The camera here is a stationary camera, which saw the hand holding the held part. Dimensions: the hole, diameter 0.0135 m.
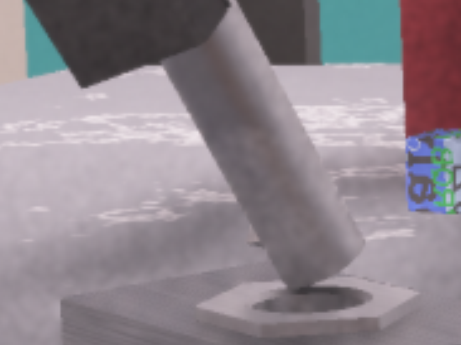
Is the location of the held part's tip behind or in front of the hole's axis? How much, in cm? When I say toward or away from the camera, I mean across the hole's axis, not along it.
0.4 cm behind

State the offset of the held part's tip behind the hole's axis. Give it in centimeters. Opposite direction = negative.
0.4

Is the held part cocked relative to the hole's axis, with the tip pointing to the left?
no

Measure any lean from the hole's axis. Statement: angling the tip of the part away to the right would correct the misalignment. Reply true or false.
false

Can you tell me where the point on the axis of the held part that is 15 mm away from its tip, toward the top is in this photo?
(266, 155)

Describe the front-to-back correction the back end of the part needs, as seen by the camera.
Leaning away from the camera

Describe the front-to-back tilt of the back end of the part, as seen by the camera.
Leaning toward the camera

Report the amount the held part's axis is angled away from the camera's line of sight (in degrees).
67.6

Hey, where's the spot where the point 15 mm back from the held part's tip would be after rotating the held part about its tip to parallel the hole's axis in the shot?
(318, 135)

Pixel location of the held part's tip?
(323, 260)

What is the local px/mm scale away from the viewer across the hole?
1.8

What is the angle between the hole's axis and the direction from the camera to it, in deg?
78.0

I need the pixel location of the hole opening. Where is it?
(308, 299)

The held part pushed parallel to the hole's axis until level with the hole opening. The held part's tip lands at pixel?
(324, 290)

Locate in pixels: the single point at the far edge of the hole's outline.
(308, 287)

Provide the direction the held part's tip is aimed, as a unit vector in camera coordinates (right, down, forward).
[0.46, 0.85, 0.26]

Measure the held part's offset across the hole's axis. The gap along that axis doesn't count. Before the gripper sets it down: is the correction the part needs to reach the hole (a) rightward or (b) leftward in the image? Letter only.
b

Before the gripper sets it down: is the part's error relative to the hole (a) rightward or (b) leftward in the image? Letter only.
a

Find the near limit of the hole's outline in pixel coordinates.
(308, 311)
